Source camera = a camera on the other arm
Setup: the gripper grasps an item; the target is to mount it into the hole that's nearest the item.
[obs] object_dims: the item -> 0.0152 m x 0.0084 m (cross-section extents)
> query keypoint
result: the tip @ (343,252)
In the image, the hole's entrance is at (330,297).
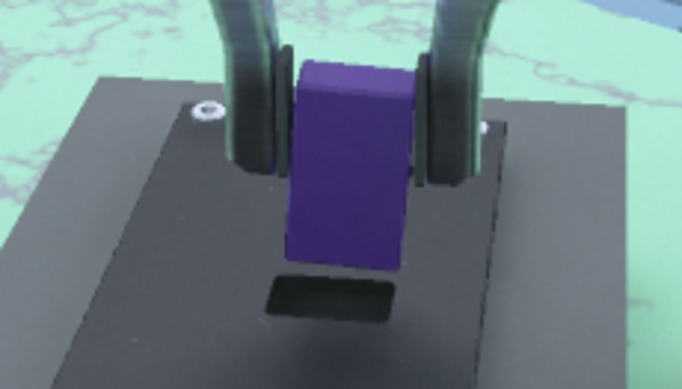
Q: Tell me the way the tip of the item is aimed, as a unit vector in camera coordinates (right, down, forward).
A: [-0.08, 0.92, 0.38]
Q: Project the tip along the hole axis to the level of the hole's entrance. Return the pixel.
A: (344,306)
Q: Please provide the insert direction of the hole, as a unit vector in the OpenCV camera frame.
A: [-0.01, 0.91, 0.42]
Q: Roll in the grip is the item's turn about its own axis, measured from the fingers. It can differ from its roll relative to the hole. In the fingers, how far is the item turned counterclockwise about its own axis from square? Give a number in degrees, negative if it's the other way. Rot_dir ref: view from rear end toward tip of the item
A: 3
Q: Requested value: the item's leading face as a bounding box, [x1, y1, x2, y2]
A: [287, 233, 398, 271]
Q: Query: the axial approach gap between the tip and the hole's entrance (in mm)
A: 8.5
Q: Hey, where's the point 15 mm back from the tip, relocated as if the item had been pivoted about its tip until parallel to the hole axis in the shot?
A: (343,152)
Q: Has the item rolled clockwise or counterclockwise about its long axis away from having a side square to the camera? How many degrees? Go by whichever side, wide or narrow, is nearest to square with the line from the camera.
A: 2° clockwise
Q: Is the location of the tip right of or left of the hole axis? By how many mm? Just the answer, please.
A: 1.8 mm right
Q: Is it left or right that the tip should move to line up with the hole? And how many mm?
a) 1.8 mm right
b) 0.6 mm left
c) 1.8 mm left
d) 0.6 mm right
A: c
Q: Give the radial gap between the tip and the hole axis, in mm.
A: 2.7
